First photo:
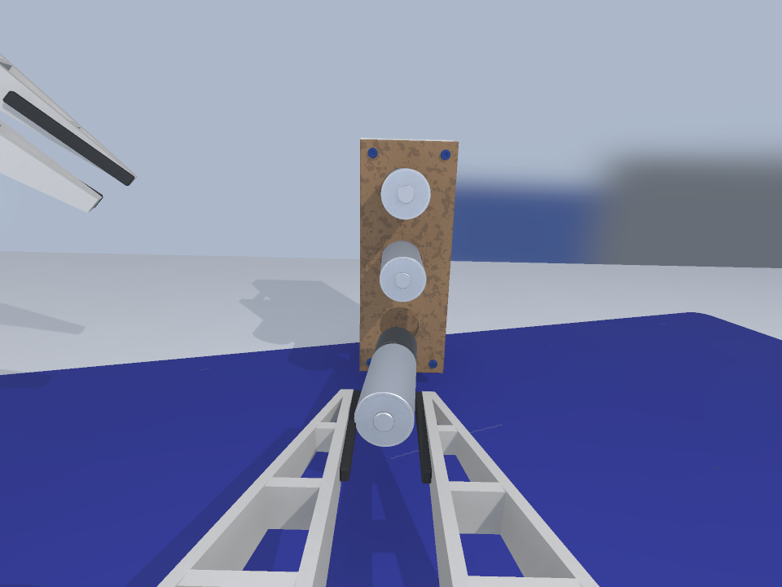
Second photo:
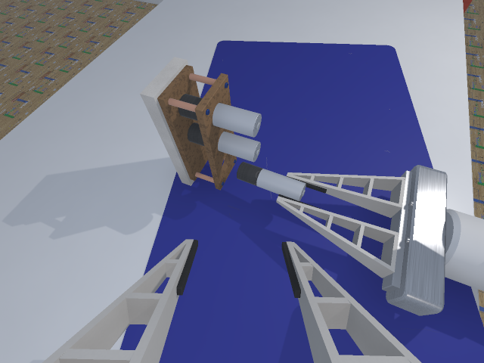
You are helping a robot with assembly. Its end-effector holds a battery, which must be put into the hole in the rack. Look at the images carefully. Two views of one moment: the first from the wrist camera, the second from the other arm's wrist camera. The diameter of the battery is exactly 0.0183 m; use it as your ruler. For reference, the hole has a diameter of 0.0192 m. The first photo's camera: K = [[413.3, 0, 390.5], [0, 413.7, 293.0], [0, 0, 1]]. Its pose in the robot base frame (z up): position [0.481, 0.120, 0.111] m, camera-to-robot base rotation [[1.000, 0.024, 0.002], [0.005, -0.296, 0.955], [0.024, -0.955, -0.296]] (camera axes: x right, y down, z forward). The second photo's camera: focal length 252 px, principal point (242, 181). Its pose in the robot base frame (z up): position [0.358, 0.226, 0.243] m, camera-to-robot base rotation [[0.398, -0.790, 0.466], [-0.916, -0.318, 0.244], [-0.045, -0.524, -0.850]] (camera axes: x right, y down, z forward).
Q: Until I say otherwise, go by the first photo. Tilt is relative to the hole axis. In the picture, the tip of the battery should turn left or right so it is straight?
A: left
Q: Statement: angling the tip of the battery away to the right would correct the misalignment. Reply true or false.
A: false
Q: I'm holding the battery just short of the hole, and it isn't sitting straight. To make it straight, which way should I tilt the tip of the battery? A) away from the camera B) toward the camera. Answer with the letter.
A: B
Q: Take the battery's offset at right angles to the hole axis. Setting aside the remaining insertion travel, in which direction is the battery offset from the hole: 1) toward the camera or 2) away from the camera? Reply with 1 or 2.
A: 2
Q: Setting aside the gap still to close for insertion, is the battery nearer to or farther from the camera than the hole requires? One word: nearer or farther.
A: farther
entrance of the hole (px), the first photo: (399, 325)
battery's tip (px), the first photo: (396, 346)
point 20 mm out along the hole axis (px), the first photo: (399, 342)
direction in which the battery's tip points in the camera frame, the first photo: [0.07, -0.22, 0.97]
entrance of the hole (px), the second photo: (226, 162)
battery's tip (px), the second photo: (240, 170)
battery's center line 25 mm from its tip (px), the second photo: (263, 178)
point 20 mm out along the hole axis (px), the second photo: (244, 168)
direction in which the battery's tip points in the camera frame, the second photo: [-0.88, -0.33, 0.34]
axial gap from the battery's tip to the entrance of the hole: 16.5 mm
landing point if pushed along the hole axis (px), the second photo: (225, 165)
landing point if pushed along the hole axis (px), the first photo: (396, 332)
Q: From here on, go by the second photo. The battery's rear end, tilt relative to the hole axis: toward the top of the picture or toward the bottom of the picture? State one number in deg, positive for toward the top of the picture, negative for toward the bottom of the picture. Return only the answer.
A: -1
